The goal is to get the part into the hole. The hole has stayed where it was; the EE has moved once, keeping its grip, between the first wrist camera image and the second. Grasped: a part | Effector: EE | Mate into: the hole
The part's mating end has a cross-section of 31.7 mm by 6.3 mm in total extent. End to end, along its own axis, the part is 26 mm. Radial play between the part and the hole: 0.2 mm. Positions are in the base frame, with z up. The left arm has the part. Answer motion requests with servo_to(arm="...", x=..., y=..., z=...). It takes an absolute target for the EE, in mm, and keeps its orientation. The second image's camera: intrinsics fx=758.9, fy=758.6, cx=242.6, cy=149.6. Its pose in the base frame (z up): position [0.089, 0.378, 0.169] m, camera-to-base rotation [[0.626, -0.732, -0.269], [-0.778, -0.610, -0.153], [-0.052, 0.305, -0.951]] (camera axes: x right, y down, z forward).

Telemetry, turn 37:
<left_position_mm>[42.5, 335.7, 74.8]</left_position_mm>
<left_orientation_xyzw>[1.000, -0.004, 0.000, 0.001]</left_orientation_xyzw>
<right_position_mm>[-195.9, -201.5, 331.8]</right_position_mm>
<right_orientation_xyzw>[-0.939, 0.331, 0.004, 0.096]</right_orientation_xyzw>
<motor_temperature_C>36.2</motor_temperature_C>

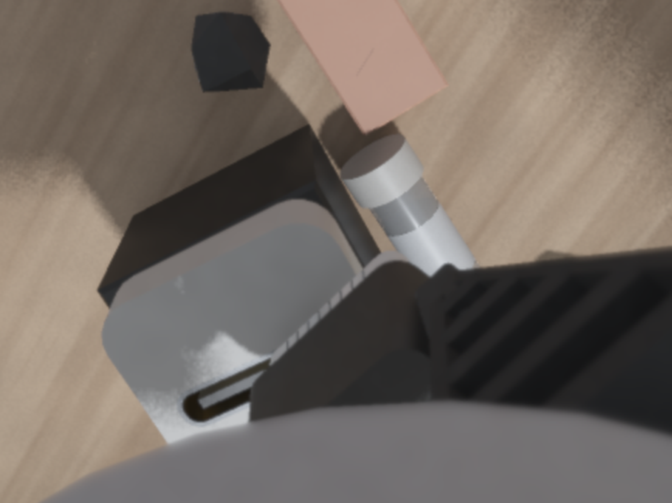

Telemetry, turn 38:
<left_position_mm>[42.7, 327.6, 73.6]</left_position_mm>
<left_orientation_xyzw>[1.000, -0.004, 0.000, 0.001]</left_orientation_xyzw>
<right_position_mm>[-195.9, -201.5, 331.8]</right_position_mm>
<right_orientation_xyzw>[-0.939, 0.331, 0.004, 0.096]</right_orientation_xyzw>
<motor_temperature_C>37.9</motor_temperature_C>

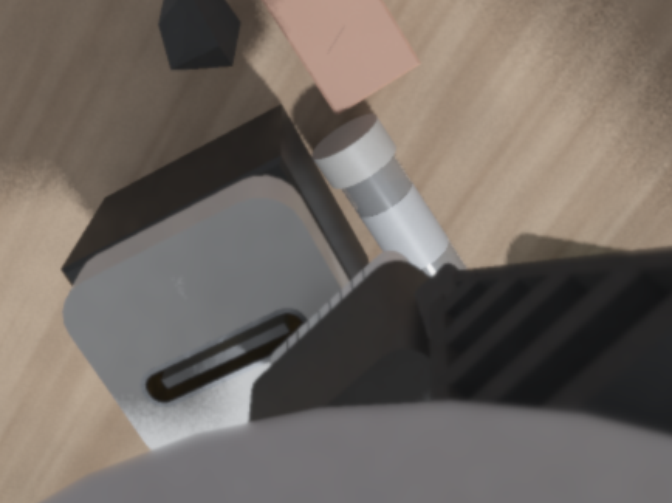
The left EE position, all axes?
[42.7, 327.6, 73.6]
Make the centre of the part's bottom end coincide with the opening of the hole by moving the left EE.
servo_to(arm="left", x=21.5, y=335.9, z=70.5)
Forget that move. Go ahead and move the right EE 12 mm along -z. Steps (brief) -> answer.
Now at [-195.9, -201.5, 331.8]
Move by [0.0, 0.0, -12.0]
x: -195.9 + 0.0 = -195.9
y: -201.5 + 0.0 = -201.5
z: 331.8 - 12.0 = 319.8
Answer: servo_to(arm="right", x=-195.9, y=-201.5, z=319.8)
